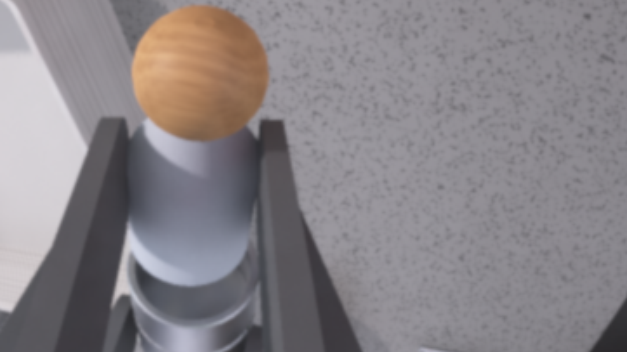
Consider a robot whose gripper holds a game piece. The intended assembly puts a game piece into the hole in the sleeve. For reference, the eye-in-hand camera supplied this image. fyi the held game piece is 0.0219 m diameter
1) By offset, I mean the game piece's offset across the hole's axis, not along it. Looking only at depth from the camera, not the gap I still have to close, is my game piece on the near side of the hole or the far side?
It's on the far side.
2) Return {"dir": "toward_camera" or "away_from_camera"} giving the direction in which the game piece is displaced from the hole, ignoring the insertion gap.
{"dir": "away_from_camera"}
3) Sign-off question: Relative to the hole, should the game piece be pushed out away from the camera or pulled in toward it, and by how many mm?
In toward the camera, 1.8 mm
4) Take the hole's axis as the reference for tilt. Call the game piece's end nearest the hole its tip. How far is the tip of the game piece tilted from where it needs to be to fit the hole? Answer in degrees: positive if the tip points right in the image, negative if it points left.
-3.7°
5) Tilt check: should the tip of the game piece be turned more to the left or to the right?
right
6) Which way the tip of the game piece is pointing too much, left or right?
It points too much to the left.
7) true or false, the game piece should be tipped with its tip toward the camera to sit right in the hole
false
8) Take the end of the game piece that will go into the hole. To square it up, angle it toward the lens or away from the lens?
Away from the lens
